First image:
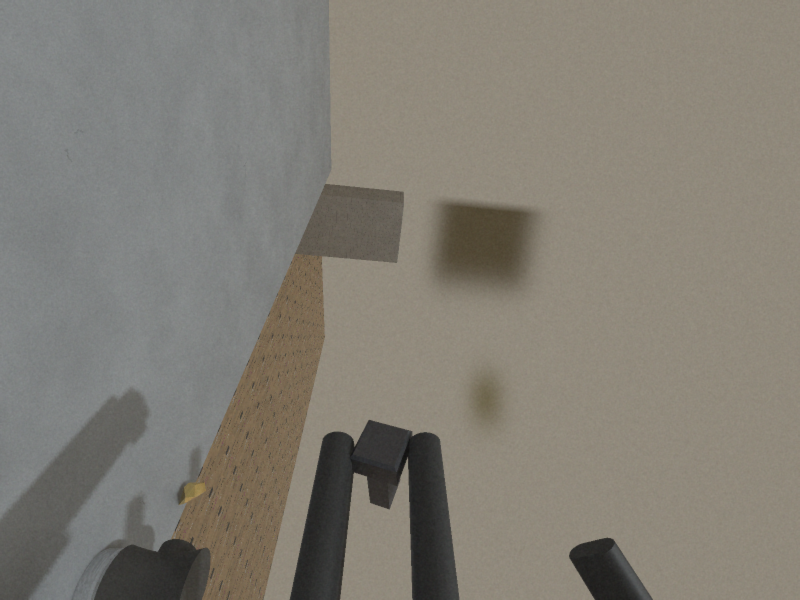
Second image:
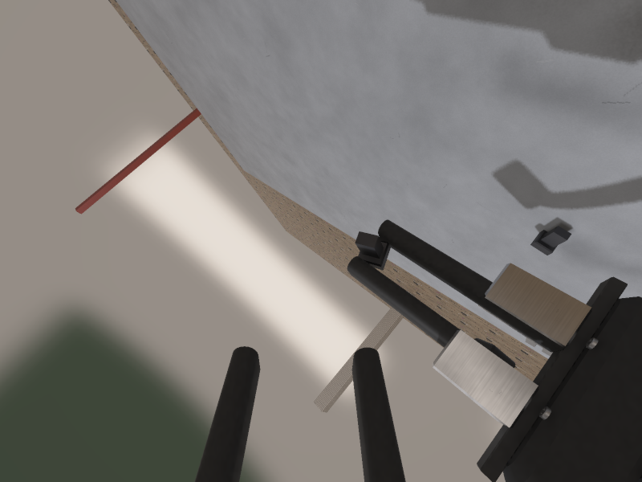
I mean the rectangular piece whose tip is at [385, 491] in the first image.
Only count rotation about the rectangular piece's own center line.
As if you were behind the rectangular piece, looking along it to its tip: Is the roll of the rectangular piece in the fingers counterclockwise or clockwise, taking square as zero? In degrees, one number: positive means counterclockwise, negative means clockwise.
-19.7
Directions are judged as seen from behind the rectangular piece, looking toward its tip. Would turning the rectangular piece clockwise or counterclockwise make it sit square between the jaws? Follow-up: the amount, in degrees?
counterclockwise, 19.7 degrees
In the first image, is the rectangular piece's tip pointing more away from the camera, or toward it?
away
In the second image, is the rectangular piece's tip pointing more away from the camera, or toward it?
toward
